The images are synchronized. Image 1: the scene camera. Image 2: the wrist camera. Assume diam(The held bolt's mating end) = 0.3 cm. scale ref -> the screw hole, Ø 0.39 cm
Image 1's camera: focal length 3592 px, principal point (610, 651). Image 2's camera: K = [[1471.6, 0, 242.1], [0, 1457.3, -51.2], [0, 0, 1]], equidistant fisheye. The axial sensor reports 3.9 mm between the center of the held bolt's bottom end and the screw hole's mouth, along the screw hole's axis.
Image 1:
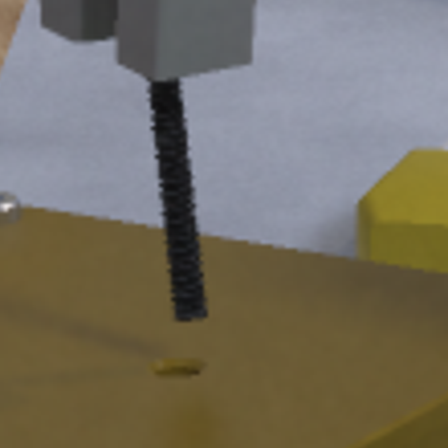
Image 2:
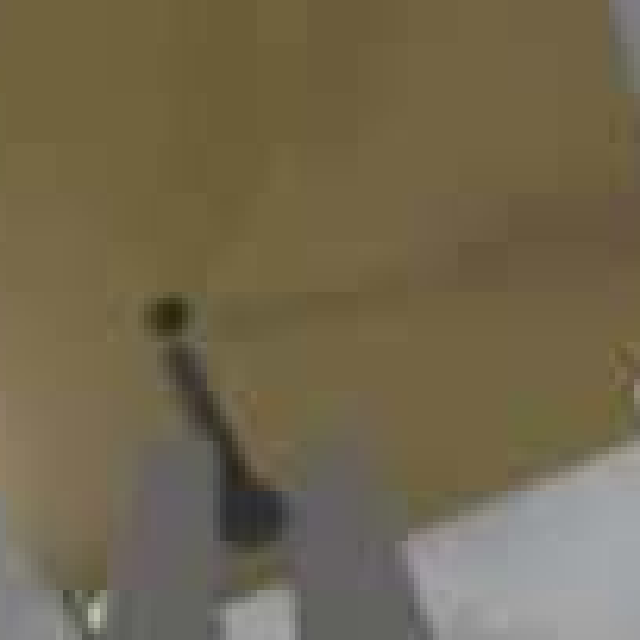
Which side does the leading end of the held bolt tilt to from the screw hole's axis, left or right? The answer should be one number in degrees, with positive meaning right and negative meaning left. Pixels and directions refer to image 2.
-7
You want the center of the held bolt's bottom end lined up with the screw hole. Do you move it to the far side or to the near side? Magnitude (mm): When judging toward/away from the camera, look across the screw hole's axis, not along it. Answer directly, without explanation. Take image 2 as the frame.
2 mm to the near side
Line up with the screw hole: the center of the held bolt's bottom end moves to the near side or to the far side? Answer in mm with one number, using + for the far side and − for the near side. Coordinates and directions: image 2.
-2
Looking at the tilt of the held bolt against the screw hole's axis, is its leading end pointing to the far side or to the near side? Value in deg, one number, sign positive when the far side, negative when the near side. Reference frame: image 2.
-1
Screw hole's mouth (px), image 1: (177, 367)
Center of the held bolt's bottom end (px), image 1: (191, 317)
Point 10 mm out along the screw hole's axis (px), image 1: (171, 249)
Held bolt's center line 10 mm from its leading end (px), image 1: (177, 196)
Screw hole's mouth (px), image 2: (172, 319)
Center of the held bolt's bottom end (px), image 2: (176, 356)
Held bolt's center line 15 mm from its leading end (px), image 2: (219, 447)
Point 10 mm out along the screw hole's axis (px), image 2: (183, 375)
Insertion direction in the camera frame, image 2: [-0.13, -0.24, 0.96]
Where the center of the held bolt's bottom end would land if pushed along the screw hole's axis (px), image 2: (172, 334)
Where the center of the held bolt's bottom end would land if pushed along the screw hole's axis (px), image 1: (193, 363)
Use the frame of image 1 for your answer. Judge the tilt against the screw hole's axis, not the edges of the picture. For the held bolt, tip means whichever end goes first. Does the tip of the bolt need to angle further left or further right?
Further left
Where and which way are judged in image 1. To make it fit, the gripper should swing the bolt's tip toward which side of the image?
Left
